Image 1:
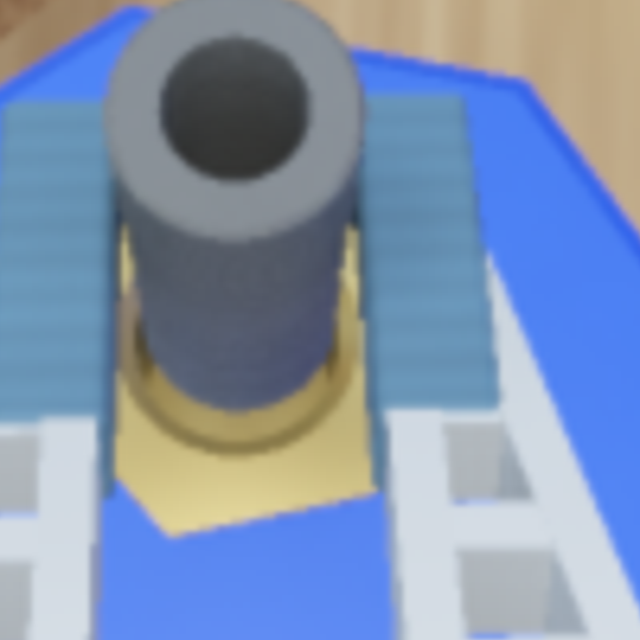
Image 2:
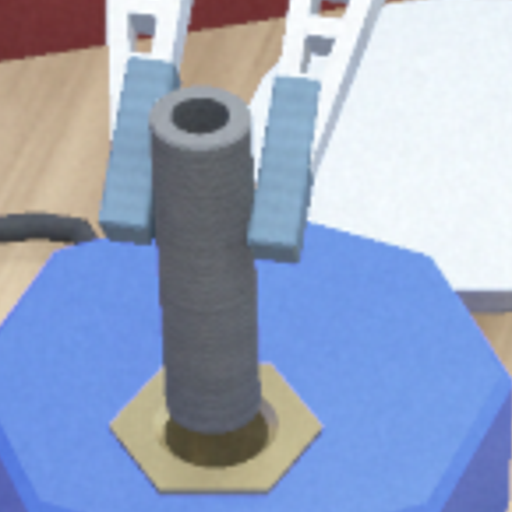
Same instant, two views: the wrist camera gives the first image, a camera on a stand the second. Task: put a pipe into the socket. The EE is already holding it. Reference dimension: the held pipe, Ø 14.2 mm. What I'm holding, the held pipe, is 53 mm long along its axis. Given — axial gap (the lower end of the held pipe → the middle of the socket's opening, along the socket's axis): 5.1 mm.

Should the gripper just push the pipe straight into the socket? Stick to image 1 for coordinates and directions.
Yes. It's lined up and straight, so guide it straight in.
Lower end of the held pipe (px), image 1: (239, 317)
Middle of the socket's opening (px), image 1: (237, 335)
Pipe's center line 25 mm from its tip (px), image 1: (237, 236)
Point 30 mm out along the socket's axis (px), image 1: (234, 239)
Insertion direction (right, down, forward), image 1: [-0.03, 0.26, 0.96]
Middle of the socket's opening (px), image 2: (216, 425)
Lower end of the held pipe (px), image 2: (213, 401)
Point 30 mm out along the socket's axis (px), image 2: (209, 272)
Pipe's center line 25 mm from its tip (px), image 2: (207, 272)
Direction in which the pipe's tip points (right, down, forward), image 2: [-0.06, 0.66, 0.75]
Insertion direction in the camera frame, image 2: [-0.06, 0.66, 0.75]
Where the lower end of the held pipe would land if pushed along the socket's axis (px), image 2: (214, 426)
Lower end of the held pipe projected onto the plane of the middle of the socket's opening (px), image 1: (239, 332)
